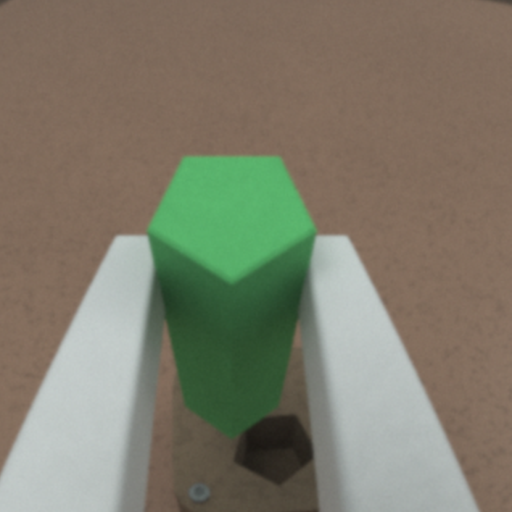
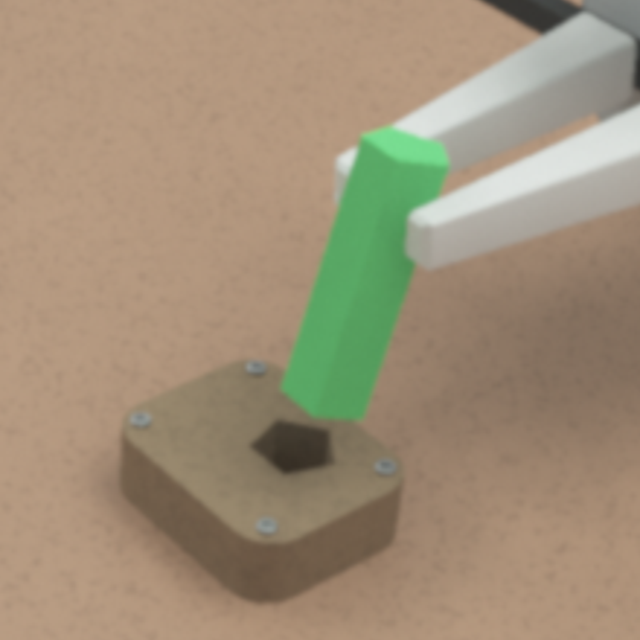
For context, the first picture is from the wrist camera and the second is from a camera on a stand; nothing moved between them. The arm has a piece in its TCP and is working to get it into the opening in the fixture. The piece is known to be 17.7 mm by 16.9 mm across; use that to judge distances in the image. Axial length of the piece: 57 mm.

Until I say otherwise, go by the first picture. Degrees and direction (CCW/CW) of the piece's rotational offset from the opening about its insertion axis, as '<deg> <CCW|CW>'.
4 CW
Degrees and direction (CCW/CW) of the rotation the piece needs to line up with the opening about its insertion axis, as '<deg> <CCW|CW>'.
4 CCW
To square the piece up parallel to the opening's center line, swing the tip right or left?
right
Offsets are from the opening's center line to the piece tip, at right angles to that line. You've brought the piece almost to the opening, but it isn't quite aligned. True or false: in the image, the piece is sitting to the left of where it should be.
True
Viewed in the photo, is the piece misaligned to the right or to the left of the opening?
Left
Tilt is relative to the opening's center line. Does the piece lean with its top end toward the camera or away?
toward
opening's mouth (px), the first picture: (274, 446)
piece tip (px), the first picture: (231, 393)
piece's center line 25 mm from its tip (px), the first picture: (231, 337)
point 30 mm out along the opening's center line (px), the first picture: (280, 359)
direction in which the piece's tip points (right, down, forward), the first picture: [0.00, 0.48, 0.88]
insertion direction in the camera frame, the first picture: [0.03, 0.70, 0.72]
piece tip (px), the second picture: (324, 400)
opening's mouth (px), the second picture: (295, 446)
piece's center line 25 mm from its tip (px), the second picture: (360, 292)
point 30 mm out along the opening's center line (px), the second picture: (306, 332)
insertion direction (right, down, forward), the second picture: [0.00, 0.80, 0.60]
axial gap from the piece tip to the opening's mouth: 18.7 mm
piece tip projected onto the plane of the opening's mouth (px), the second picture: (316, 471)
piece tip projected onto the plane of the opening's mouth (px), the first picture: (234, 442)
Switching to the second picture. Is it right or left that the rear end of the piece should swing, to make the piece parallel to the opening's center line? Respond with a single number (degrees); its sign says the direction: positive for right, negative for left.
-11
